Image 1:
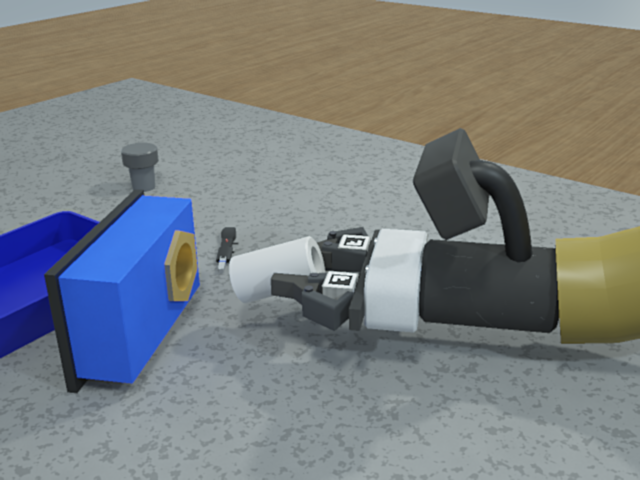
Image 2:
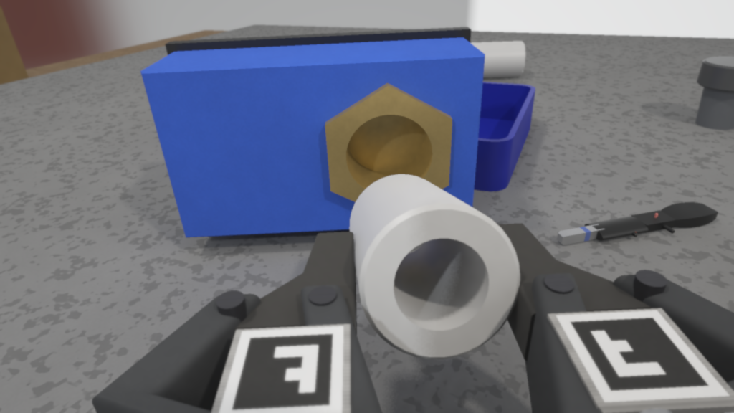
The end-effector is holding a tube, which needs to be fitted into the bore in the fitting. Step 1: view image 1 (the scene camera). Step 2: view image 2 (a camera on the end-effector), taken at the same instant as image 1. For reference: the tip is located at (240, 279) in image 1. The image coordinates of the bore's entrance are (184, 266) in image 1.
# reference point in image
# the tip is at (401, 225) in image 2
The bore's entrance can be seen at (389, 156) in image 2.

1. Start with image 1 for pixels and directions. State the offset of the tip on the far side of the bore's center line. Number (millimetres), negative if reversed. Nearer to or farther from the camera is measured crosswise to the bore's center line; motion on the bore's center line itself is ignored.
3.5
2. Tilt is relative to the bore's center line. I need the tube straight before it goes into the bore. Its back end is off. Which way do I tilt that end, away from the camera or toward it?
Away from the camera.
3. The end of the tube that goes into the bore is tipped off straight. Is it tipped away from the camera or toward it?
away
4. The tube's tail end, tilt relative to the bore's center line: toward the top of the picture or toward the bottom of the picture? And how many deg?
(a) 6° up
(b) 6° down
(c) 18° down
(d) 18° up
d
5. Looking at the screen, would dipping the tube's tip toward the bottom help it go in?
No
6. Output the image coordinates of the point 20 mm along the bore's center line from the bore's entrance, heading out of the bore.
(216, 269)
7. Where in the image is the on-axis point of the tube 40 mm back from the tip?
(303, 263)
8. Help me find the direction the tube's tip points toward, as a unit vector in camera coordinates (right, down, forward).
[-0.93, 0.25, 0.27]
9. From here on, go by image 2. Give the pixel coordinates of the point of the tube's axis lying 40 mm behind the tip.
(431, 270)
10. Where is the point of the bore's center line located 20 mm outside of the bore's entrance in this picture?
(394, 183)
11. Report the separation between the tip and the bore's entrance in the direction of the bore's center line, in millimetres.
33.7 mm
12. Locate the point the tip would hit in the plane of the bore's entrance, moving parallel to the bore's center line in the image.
(391, 173)
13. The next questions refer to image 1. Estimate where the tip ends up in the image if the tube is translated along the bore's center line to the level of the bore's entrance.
(185, 275)
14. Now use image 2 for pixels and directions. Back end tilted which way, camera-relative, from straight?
Toward the camera.
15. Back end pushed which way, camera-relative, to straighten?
Away from the camera.
